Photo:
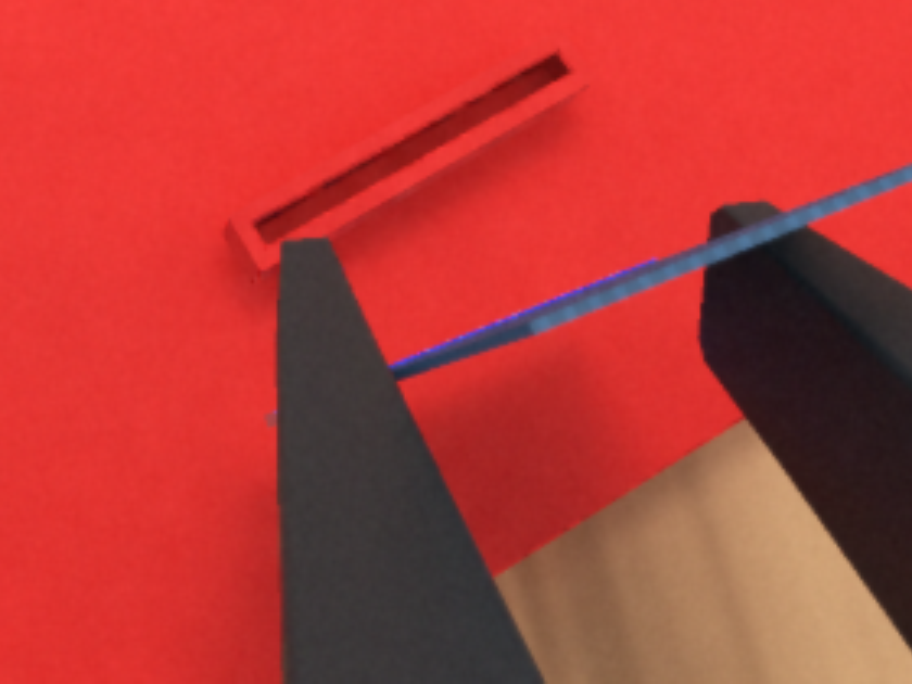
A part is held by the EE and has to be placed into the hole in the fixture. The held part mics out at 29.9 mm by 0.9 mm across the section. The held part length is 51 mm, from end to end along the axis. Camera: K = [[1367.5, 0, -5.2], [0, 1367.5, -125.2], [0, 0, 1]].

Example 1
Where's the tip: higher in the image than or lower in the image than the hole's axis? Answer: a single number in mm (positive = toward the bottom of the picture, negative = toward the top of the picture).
17

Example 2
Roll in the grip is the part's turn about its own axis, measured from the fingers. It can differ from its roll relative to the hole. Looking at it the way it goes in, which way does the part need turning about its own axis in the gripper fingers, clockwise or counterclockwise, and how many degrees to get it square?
16° clockwise

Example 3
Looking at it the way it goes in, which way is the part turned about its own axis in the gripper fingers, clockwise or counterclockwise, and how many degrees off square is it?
16° counterclockwise

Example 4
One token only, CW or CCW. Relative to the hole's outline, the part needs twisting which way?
CCW
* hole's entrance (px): [415, 146]
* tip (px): [437, 352]
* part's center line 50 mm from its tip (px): [805, 217]
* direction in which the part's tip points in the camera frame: [-0.05, 0.44, 0.90]
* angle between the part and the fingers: 45°
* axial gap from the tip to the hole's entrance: 2 mm
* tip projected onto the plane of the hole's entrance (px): [432, 355]
